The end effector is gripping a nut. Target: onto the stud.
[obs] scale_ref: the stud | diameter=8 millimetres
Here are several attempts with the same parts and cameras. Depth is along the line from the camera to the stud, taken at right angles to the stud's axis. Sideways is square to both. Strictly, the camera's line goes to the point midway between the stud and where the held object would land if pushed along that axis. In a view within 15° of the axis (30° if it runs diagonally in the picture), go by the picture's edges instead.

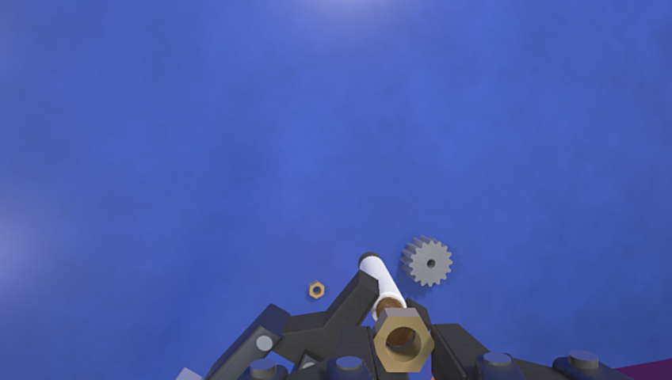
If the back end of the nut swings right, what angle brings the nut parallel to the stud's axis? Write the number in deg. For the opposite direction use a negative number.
0

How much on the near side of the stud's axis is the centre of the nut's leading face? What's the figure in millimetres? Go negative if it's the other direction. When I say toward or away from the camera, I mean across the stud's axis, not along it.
0.0
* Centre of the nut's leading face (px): (398, 333)
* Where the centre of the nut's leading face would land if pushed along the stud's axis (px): (398, 331)
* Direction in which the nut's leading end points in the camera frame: [-0.01, -0.04, 1.00]

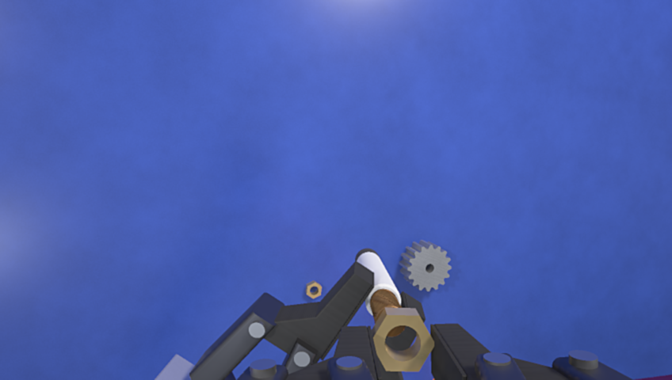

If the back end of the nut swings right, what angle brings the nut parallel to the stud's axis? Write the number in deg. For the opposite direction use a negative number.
+1

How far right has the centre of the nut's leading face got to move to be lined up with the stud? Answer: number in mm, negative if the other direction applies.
-0.8

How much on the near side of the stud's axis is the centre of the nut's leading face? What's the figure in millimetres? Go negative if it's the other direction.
-3.4

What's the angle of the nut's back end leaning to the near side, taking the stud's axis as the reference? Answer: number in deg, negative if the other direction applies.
+2
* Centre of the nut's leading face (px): (399, 333)
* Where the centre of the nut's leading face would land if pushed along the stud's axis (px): (399, 333)
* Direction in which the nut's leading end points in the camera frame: [0.03, 0.01, 1.00]

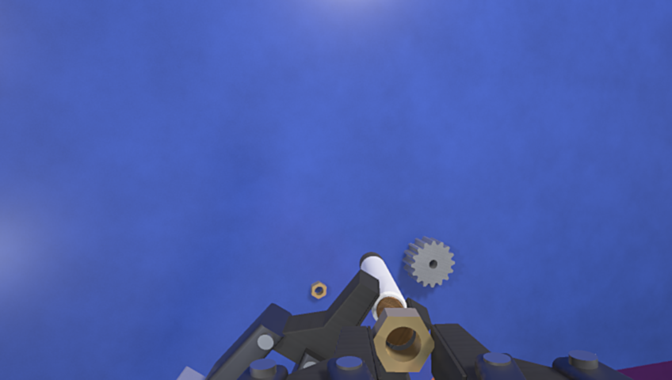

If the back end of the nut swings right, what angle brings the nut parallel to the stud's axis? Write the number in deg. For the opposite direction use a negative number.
0

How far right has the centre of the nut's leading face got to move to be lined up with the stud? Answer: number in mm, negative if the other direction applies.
0.0

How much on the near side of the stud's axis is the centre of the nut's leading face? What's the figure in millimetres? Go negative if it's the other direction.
0.0

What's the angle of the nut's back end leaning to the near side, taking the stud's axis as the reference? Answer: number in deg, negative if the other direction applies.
0
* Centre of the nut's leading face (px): (399, 333)
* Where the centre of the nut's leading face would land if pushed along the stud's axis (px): (398, 330)
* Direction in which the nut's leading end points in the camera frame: [0.00, -0.04, 1.00]

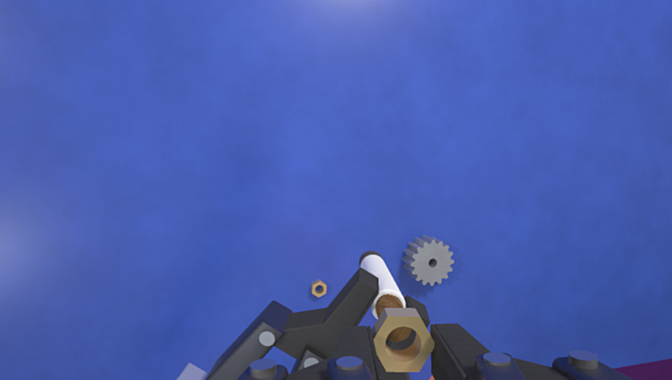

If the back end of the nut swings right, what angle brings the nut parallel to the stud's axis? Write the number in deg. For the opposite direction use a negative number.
0

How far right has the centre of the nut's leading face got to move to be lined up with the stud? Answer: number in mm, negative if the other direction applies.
0.0

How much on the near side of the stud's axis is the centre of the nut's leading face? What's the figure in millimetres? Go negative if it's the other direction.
0.0

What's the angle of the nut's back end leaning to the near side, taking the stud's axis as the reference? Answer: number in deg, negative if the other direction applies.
0
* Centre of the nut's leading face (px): (399, 333)
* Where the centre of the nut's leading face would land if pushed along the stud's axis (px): (396, 327)
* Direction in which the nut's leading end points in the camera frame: [0.00, -0.04, 1.00]

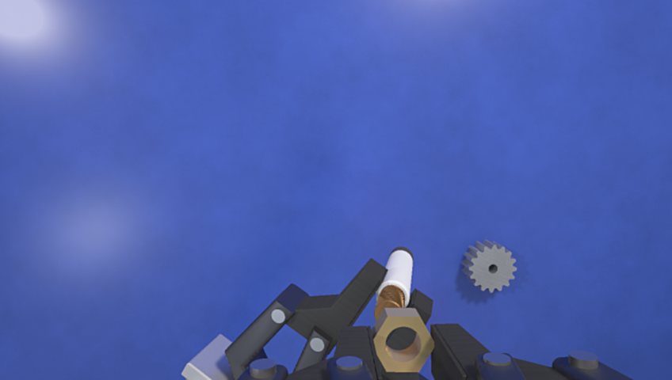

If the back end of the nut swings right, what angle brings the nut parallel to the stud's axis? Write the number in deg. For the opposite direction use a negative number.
-11

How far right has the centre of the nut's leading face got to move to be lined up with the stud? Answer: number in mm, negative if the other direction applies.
-3.5

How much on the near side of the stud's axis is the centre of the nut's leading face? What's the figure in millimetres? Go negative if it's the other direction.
-0.8
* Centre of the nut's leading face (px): (399, 333)
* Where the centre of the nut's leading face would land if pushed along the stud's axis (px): (400, 320)
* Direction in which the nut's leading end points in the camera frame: [0.00, -0.04, 1.00]

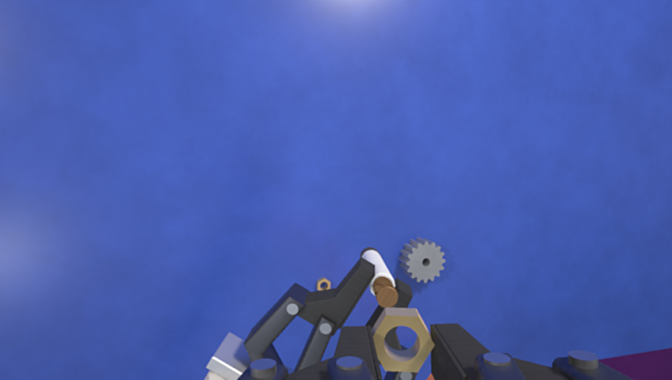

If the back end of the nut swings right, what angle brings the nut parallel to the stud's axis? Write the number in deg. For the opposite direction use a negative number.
+4

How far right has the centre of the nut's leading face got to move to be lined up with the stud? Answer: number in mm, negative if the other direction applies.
+0.7

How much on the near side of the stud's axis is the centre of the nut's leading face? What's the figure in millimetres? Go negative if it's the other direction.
+5.2

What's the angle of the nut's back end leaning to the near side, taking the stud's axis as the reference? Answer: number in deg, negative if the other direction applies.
+3
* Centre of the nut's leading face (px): (400, 333)
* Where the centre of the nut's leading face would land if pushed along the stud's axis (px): (380, 284)
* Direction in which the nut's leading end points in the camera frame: [0.09, -0.01, 1.00]

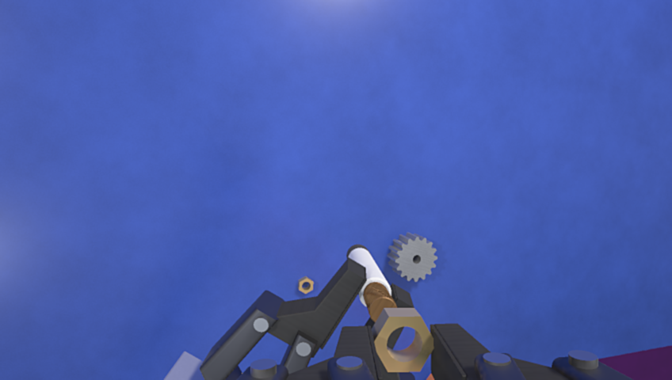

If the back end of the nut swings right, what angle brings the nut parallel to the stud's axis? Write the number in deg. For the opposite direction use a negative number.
-2

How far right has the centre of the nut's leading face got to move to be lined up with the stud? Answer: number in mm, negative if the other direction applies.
-1.0

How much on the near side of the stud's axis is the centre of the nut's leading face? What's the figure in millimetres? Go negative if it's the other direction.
-2.1
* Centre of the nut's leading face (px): (398, 333)
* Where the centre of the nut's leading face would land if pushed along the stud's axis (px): (389, 316)
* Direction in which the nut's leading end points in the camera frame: [-0.07, -0.04, 1.00]

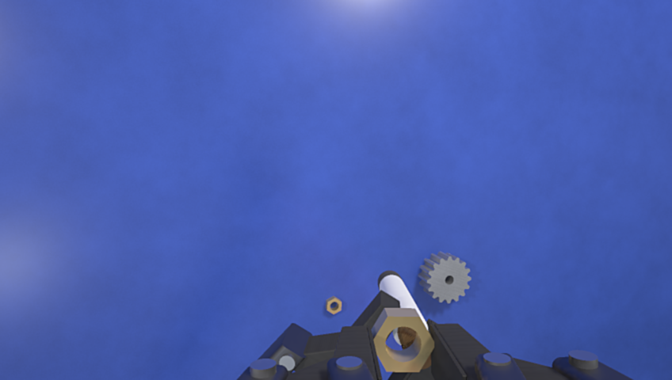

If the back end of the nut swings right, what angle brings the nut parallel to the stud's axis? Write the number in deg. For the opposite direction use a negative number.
-1

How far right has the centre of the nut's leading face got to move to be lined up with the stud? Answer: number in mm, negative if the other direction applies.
+3.1

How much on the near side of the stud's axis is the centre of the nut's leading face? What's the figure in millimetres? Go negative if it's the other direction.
+7.3

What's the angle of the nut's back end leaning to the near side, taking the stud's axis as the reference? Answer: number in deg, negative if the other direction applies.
-2
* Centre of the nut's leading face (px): (399, 333)
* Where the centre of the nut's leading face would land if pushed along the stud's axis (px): (398, 331)
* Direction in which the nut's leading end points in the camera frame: [0.00, -0.04, 1.00]
